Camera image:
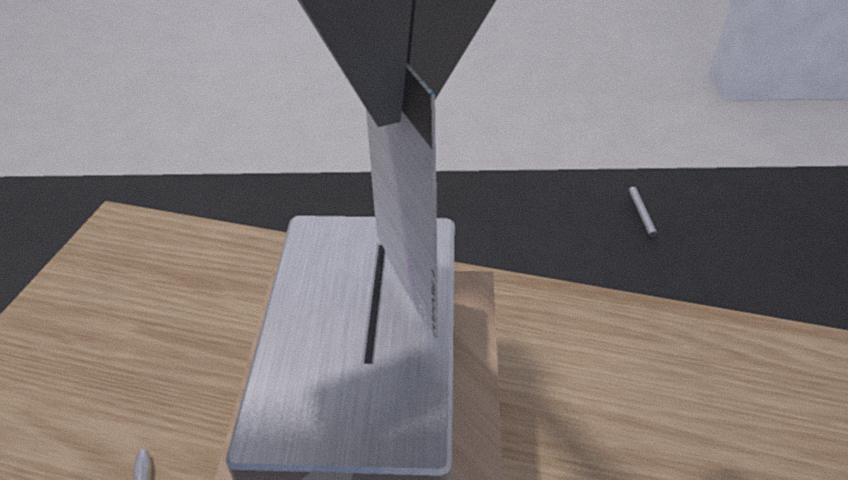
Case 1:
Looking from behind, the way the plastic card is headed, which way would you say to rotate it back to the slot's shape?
Clockwise.

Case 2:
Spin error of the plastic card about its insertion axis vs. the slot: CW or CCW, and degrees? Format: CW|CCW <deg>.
CCW 25.1

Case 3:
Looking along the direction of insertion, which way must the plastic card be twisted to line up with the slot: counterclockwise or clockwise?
clockwise

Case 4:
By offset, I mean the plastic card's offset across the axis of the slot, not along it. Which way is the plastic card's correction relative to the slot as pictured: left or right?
Left

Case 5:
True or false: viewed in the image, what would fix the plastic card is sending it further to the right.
False

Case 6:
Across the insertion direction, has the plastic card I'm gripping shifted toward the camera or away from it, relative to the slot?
It has shifted toward the camera.

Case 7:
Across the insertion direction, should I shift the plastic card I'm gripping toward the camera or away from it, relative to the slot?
I should shift it away from the camera.

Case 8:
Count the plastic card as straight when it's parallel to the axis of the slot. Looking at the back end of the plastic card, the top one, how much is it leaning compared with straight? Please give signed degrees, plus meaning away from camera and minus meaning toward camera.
+1.7°
